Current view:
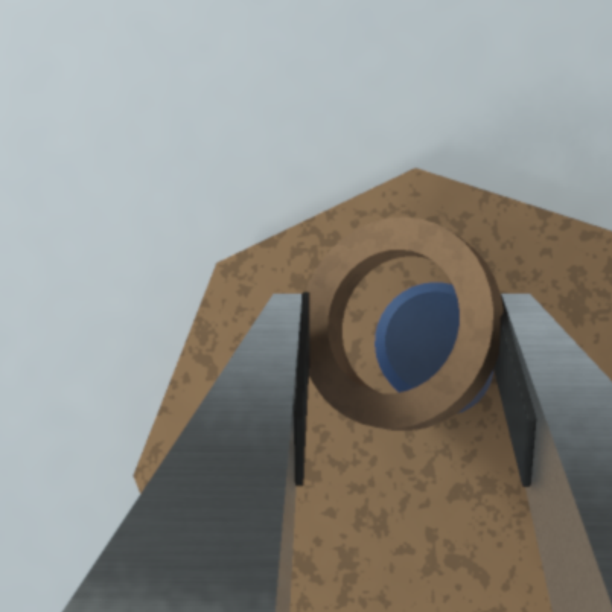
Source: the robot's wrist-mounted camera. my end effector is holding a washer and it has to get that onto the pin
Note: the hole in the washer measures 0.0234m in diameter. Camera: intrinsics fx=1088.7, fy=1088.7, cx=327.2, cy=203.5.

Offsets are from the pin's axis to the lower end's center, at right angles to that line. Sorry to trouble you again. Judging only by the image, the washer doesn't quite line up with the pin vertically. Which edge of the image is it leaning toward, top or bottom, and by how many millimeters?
Top, 1.3 mm

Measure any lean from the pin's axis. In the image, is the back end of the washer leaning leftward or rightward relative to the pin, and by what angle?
Leftward, 20°

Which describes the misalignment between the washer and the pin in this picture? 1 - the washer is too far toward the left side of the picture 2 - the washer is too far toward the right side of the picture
1
